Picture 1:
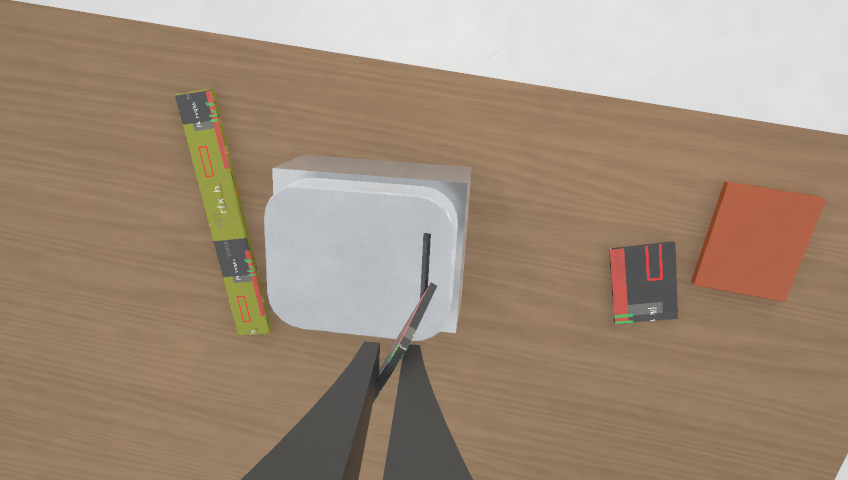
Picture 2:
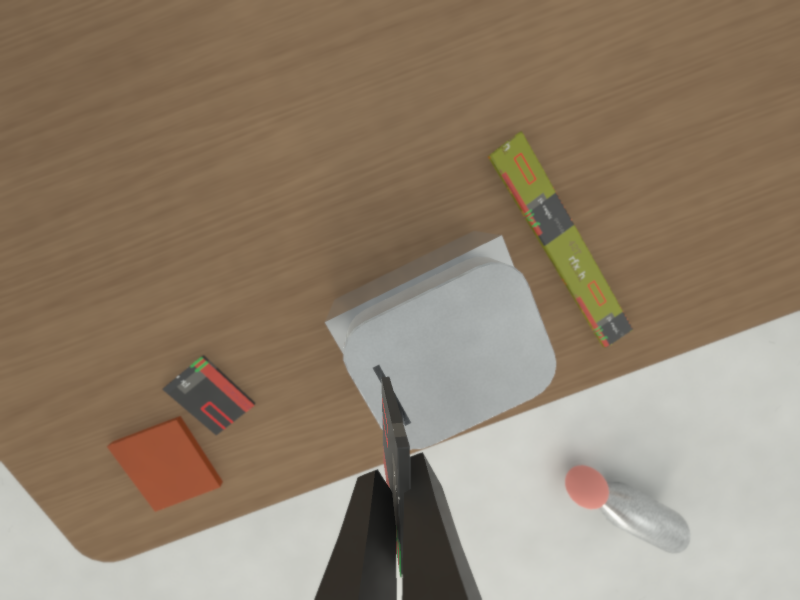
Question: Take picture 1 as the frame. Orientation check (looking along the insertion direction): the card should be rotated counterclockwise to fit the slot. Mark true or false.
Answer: True
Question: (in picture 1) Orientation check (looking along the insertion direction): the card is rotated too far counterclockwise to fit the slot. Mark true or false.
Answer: False
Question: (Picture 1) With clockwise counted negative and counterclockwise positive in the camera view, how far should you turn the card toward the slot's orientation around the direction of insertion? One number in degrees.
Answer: +25°
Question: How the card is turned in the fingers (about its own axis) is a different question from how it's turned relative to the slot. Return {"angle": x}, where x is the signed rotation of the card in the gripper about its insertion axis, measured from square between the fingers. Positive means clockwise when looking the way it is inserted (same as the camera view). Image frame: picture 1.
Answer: {"angle": 25}
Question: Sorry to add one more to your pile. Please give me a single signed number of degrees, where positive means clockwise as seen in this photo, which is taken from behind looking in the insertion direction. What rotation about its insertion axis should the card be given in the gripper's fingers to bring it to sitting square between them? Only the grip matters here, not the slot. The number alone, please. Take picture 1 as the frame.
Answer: -25
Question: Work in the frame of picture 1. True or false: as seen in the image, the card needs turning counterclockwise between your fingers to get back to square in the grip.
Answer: True
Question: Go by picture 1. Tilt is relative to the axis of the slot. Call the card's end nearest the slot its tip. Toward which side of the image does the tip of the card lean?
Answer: Right
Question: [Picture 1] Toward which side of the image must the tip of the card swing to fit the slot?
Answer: Left
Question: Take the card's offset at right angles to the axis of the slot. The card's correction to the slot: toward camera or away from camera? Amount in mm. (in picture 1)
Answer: Toward camera, 5.9 mm.
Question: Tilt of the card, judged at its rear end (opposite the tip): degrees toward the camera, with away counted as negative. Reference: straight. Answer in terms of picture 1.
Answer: -6°
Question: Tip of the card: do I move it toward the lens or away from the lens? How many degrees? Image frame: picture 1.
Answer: Away from the lens, 6°
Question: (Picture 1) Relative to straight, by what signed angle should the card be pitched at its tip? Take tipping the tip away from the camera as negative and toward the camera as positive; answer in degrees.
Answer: -6°
